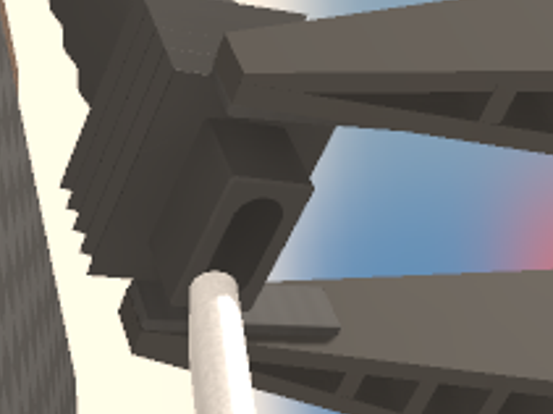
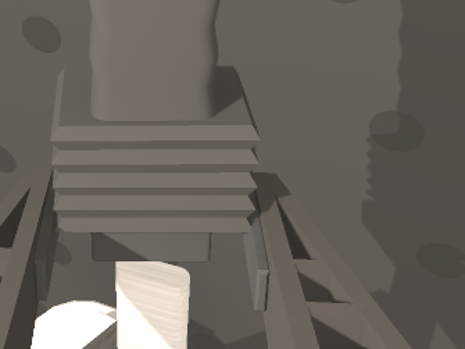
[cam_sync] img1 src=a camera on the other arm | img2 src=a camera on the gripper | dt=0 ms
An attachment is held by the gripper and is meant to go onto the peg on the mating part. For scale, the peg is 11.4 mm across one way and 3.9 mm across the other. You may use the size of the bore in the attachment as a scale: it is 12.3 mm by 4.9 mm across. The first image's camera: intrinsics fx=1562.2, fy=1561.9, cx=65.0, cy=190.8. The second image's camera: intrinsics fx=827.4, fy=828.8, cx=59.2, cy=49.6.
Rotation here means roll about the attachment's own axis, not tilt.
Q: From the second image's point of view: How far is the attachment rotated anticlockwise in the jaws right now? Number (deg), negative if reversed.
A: 3
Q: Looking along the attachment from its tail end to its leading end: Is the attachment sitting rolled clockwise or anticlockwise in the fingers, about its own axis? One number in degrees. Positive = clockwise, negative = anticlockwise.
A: -3
